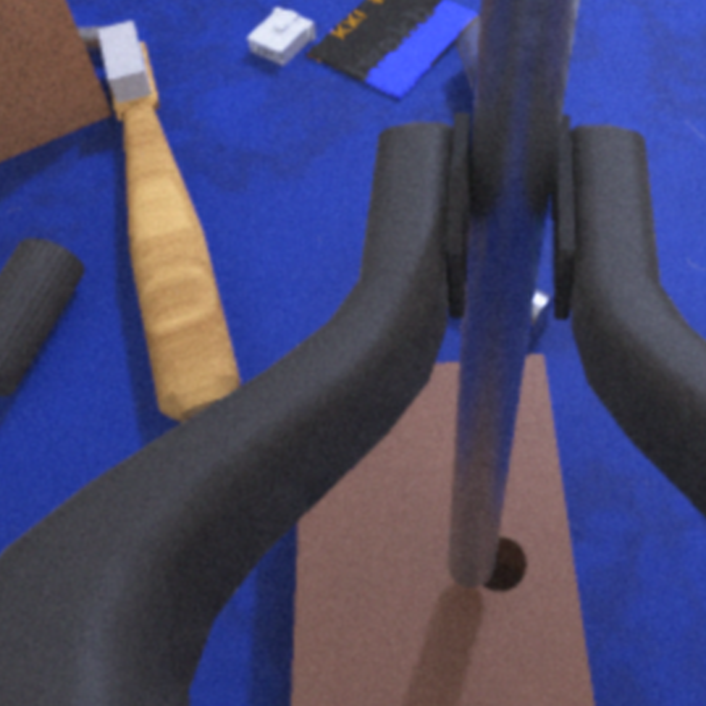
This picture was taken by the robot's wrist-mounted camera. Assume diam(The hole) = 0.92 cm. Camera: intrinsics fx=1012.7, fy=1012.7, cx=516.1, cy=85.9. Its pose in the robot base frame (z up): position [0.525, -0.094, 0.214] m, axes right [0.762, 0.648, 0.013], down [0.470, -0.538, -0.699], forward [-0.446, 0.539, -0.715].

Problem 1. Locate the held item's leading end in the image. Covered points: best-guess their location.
[471, 562]
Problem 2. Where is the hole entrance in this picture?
[500, 563]
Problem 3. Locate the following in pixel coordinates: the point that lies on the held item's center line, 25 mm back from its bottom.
[477, 501]
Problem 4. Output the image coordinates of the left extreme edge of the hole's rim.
[473, 565]
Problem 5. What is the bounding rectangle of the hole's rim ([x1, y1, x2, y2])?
[473, 536, 526, 592]
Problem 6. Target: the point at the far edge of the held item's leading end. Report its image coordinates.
[470, 538]
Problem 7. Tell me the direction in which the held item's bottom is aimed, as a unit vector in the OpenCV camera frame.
[-0.07, 0.70, 0.71]
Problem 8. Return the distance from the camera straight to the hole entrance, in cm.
19.3 cm
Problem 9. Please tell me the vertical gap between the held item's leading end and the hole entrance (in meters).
0.0055
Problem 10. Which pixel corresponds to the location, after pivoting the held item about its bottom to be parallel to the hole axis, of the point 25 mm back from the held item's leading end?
[468, 501]
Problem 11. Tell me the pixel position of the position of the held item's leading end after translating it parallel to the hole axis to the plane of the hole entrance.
[471, 574]
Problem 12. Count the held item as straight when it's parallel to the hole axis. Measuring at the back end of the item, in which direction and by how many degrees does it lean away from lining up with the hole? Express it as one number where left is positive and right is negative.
-3°
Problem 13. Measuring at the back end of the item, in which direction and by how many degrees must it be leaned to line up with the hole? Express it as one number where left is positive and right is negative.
+3°
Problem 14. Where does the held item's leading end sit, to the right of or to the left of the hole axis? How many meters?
0.0049 m left
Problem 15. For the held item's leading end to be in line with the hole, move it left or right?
Right
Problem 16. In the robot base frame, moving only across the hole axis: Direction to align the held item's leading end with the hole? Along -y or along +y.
+y
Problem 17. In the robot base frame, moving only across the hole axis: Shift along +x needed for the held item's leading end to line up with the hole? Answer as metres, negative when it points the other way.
0.0026
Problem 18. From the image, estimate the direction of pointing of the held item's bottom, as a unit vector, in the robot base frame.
[-0.04, -0.04, -1.00]
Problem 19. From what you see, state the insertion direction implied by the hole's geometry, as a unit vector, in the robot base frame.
[0.00, 0.00, -1.00]
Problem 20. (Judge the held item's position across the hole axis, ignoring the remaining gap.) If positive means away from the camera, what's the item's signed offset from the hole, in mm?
-1.5 mm
